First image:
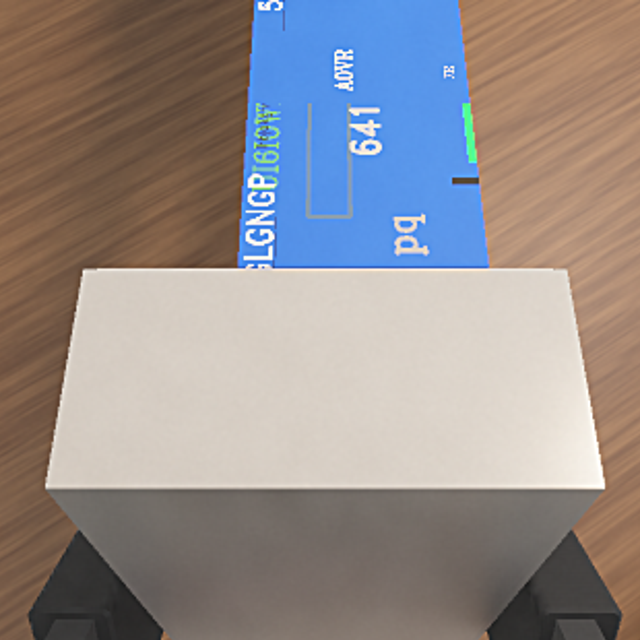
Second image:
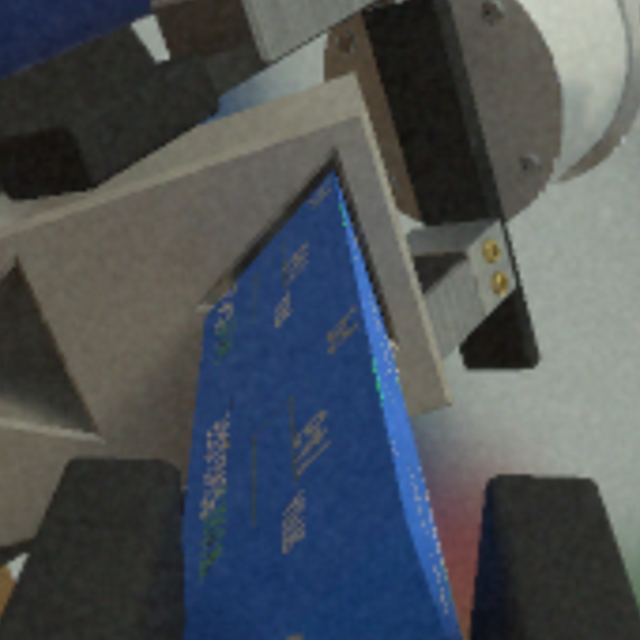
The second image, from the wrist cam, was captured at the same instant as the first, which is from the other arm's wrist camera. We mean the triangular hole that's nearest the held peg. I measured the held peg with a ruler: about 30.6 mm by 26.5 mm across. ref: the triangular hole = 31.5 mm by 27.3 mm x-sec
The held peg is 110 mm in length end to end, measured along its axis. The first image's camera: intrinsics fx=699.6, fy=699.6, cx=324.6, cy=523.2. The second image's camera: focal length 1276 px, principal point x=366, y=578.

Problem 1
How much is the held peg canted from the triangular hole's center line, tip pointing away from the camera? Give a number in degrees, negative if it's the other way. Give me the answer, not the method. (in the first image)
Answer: 0
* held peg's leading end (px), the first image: x=360, y=315
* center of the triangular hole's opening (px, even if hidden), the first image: x=361, y=352
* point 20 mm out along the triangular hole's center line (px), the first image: x=358, y=235
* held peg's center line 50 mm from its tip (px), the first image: x=354, y=66
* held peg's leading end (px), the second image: x=310, y=282
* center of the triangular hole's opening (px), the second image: x=309, y=270
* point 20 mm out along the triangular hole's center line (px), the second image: x=313, y=312
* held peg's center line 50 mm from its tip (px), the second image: x=324, y=410
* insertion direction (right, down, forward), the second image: [-0.07, -0.52, 0.85]
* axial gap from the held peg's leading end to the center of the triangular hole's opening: 6.0 mm
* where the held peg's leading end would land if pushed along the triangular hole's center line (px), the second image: x=309, y=270
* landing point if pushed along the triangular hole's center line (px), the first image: x=361, y=352
